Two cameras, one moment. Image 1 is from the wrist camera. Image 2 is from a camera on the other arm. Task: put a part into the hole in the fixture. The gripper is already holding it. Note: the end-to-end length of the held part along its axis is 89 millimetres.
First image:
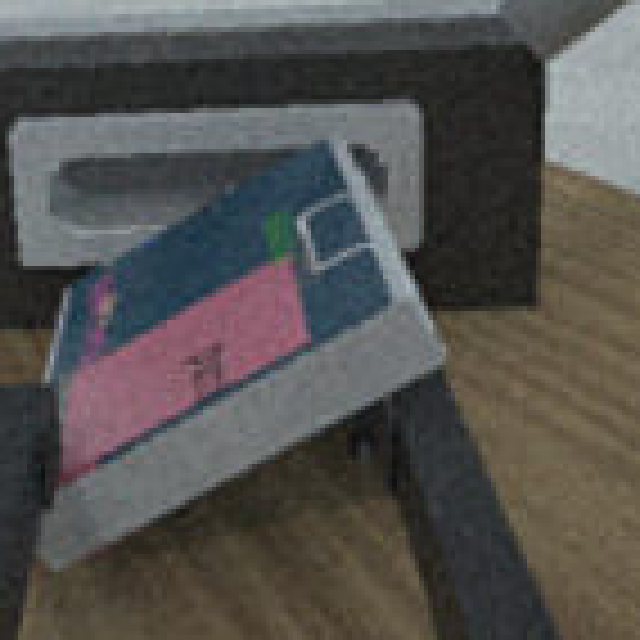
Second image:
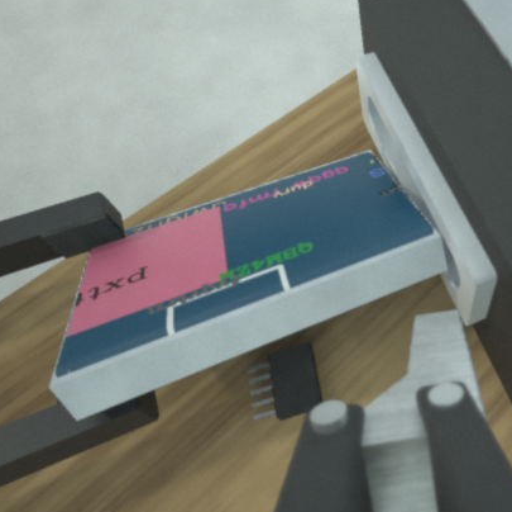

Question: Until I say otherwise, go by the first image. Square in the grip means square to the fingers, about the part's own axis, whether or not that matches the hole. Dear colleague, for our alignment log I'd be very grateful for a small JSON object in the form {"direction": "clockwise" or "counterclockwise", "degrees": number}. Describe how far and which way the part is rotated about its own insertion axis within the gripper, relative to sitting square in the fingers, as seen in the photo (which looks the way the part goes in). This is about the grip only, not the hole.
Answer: {"direction": "counterclockwise", "degrees": 29}
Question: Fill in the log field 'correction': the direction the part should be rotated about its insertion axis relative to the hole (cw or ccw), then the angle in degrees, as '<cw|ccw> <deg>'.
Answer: cw 29
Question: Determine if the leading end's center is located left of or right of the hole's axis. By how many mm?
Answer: 2 mm left
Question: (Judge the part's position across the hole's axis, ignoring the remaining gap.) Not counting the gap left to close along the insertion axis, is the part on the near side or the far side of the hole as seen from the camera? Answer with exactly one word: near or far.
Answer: far
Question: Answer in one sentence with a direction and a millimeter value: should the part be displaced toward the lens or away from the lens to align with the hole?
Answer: It should be displaced 10 mm toward the lens.
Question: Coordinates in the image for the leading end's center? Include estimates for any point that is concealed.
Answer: (210, 236)
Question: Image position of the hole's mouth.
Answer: (217, 189)
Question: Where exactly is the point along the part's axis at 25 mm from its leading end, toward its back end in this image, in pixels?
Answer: (212, 279)
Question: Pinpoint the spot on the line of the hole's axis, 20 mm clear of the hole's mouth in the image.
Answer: (219, 219)
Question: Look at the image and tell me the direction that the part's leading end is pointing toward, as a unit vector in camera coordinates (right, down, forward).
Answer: [0.02, -0.33, 0.94]
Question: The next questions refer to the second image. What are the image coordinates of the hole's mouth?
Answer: (408, 186)
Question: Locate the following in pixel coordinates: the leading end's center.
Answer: (403, 200)
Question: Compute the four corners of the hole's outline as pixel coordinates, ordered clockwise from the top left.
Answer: (365, 88), (460, 271), (457, 295), (369, 121)
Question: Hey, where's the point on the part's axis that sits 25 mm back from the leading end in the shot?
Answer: (324, 228)
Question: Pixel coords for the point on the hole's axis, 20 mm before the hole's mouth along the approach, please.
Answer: (343, 209)
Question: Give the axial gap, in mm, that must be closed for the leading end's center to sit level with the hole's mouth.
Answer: 1 mm
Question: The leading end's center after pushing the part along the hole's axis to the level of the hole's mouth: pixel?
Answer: (406, 199)
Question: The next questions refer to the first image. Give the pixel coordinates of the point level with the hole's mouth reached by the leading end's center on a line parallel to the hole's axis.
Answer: (210, 234)
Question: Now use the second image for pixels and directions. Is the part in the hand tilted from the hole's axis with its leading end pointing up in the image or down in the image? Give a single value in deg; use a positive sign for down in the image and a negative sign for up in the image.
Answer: 0
